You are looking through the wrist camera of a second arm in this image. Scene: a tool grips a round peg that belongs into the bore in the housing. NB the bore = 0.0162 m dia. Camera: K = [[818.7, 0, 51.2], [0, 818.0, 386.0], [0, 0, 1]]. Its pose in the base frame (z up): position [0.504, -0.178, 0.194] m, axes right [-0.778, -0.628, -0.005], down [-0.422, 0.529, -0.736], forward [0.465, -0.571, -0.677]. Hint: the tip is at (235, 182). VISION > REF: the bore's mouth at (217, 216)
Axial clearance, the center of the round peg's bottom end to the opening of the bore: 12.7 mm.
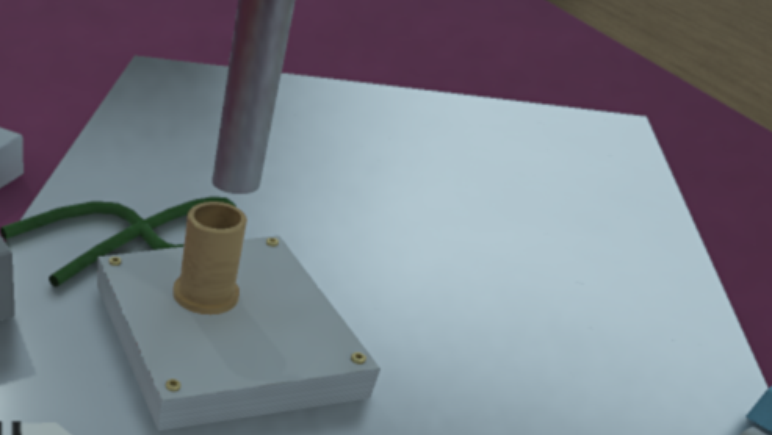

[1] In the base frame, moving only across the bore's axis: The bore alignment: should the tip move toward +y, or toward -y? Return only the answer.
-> +y

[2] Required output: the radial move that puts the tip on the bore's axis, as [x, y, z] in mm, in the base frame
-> [3.5, 2.7, 0.0]

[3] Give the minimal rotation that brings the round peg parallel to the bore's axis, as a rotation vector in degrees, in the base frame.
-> [-1, 0, 0]

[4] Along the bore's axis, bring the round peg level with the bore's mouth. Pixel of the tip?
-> (230, 216)

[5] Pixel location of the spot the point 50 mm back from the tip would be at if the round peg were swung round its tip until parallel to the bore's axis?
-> (261, 27)

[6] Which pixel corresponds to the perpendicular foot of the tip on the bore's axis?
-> (222, 182)

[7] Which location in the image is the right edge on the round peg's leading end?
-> (260, 185)

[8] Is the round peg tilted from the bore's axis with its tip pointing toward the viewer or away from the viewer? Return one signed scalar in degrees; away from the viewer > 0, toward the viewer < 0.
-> -1

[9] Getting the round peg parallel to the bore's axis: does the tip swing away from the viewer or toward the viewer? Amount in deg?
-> away, 1°

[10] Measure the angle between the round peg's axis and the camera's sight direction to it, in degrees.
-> 63°
